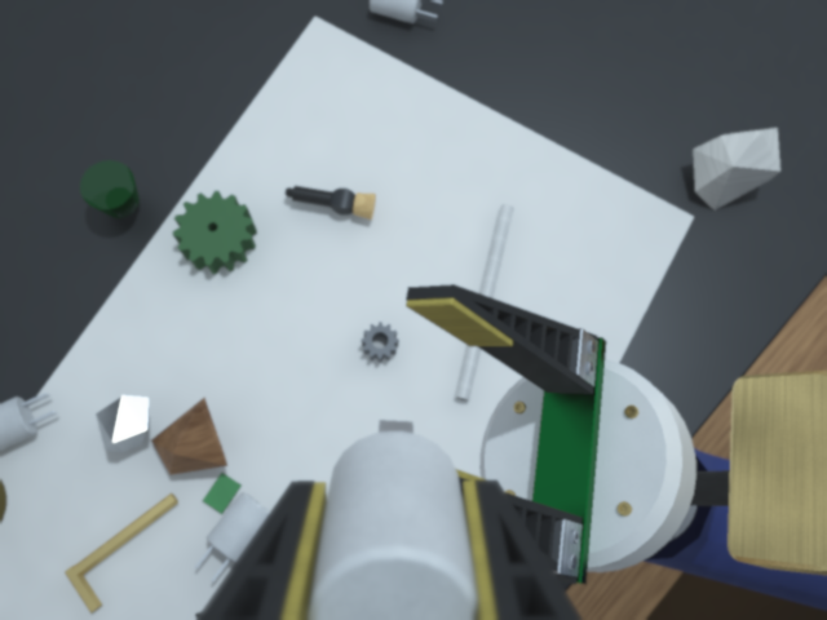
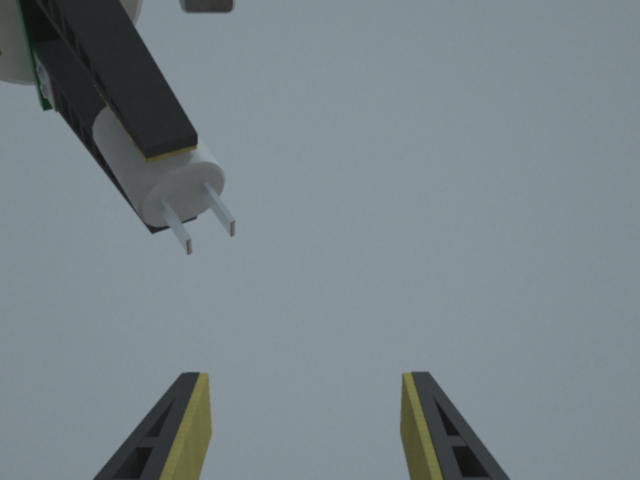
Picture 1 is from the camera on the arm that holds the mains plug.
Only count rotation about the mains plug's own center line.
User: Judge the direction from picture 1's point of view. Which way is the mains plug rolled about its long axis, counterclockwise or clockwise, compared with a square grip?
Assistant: clockwise
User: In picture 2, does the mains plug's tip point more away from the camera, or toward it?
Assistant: toward
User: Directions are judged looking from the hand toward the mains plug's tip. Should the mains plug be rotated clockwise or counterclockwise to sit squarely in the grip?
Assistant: counterclockwise
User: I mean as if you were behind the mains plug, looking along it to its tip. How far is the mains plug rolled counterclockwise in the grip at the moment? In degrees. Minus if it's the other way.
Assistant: -4
